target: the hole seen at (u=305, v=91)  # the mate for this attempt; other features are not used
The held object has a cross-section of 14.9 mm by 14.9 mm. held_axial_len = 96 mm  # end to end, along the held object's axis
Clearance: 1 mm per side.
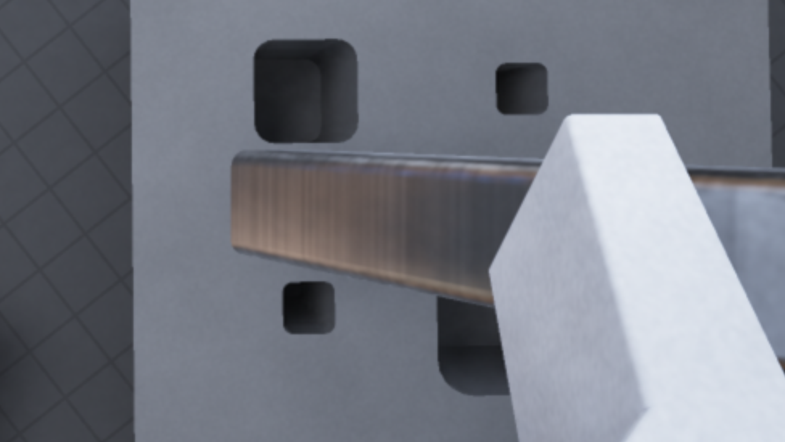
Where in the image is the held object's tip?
(272, 200)
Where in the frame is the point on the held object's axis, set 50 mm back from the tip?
(587, 238)
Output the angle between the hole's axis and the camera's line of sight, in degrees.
9.3 degrees
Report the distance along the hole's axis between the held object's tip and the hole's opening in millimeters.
Unclear from nearly end-on: roughly 4 to 20 mm. A side view would settle it.
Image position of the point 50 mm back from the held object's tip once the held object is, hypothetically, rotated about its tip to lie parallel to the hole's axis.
(337, 236)
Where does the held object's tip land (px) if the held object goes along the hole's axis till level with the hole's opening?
(262, 194)
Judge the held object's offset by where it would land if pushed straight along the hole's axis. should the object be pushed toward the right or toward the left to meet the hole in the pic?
toward the right
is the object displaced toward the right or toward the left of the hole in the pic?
toward the left
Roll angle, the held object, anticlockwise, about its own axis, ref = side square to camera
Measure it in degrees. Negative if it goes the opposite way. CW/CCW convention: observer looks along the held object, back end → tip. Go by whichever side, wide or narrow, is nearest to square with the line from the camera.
7.6
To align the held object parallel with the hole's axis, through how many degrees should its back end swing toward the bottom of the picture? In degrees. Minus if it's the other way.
-1.1
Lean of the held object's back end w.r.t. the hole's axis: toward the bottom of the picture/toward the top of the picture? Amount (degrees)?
Down, 1.1 degrees
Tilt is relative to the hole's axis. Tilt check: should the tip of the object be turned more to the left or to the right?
right
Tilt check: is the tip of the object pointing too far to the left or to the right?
left
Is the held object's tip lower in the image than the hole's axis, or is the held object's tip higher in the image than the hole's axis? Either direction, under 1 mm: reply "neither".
Lower
